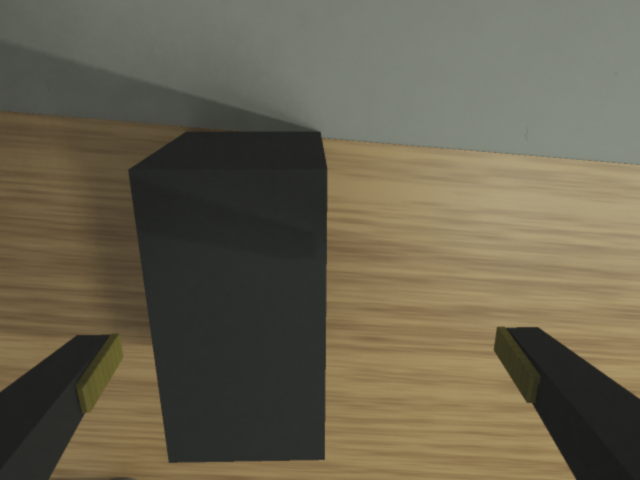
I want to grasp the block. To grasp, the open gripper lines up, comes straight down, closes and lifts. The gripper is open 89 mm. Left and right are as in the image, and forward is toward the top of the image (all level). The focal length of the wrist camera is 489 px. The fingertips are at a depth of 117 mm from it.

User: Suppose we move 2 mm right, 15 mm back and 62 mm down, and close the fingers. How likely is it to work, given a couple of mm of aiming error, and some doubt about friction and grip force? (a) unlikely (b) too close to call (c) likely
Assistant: a

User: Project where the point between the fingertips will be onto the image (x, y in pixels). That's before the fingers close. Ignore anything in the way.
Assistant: [314, 283]

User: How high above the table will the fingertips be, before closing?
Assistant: 33 mm

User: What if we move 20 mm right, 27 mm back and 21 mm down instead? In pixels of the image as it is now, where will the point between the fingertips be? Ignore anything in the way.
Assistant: [378, 379]

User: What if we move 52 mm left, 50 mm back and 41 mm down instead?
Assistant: [161, 401]
